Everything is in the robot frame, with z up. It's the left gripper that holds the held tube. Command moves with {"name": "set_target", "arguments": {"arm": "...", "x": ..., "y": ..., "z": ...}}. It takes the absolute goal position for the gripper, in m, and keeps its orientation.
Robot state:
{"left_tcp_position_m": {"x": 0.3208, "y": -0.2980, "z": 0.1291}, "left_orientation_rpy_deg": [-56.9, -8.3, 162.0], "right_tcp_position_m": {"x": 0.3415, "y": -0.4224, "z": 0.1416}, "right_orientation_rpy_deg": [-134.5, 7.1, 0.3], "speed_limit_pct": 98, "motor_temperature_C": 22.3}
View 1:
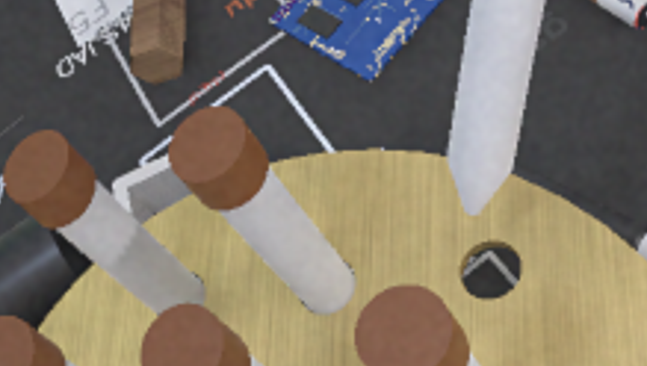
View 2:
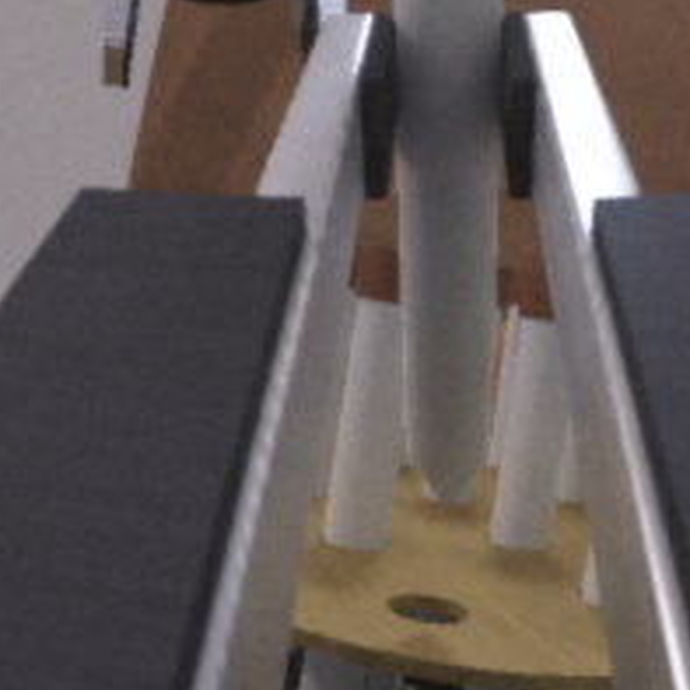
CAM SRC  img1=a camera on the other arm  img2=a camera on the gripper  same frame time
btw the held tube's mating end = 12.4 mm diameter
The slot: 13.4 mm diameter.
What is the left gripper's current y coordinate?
-0.2980
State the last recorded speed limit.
98%
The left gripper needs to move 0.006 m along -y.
{"name": "set_target", "arguments": {"arm": "left", "x": 0.3208, "y": -0.3040, "z": 0.1291}}
